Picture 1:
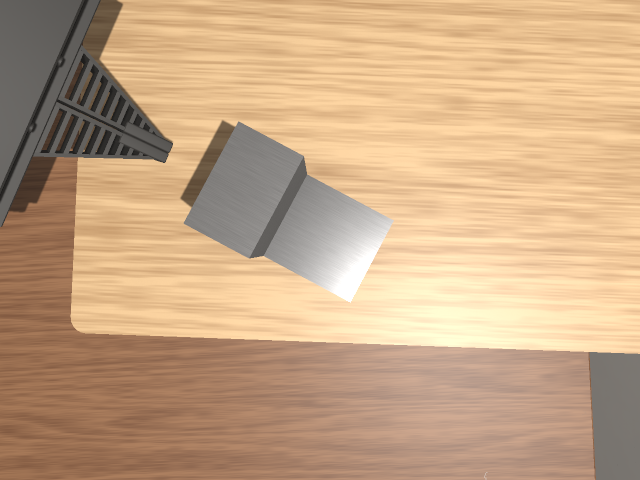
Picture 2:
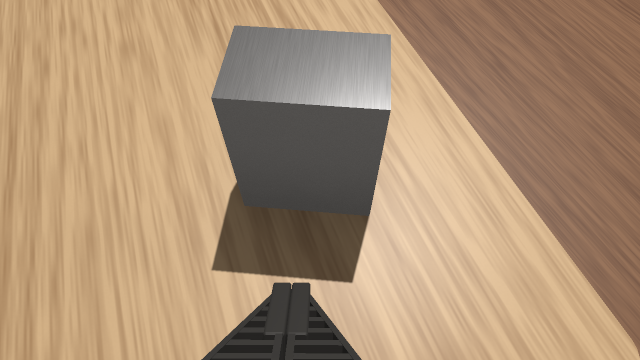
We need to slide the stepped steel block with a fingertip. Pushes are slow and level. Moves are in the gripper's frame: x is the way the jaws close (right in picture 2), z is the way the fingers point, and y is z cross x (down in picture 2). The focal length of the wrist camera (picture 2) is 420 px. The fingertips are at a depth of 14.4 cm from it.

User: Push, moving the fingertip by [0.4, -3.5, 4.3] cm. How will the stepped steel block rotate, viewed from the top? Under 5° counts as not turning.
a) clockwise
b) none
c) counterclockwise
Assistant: b

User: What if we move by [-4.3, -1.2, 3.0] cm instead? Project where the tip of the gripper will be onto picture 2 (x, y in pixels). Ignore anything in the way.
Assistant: [190, 239]
